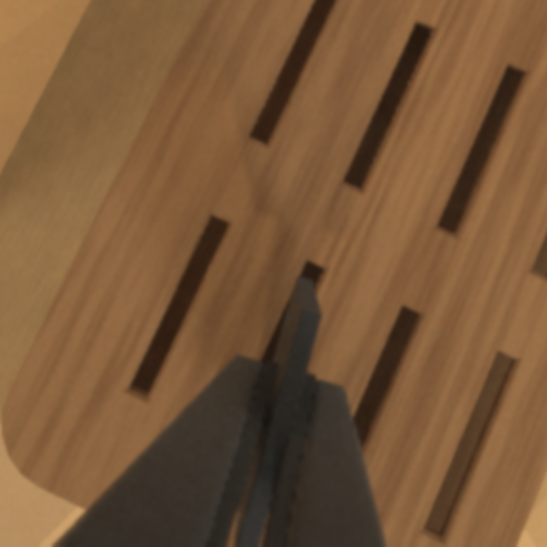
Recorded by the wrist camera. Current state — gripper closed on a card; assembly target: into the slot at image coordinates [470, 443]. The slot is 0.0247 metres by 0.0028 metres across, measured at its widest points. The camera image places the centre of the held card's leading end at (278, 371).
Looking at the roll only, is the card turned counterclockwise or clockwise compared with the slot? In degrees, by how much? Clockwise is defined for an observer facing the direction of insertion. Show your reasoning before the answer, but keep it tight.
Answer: Across its leading end, its midline runs from (270, 369) to (286, 373)
Matched to the slot, that would run from (271, 368) to (285, 375)
So it's rolled about 9° counterclockwise
Final answer: Counterclockwise, 9°
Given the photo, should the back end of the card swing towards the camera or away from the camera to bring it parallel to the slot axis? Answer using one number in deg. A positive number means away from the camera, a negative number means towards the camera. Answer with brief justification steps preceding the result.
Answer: If it were straight, the card would be seen about 13° from end-on
It's seen about 11° from end-on
Its back end leans 13 - 11 = 2° towards the camera, so its leading end points away from the camera
Final answer: 2
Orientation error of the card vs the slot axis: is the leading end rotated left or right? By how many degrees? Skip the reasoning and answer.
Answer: Left, 1°
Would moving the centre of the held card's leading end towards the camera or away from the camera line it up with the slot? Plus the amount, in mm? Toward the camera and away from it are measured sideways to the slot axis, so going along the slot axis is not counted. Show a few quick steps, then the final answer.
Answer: Leading end at (278, 371), slot at (470, 443)
Gap along the axis ≈ 4.5 mm
Pushed straight in, it lands at (279, 363)
Its miss has a component of 137.2 px towards the camera
Scale that way ≈ 7.84 px/mm
Offset = 137.2 / 7.84 = 17.5 mm
Final answer: Away, 17.5 mm
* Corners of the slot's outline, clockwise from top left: (498, 350), (517, 359), (442, 539), (423, 530)
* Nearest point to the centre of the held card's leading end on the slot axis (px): (477, 454)
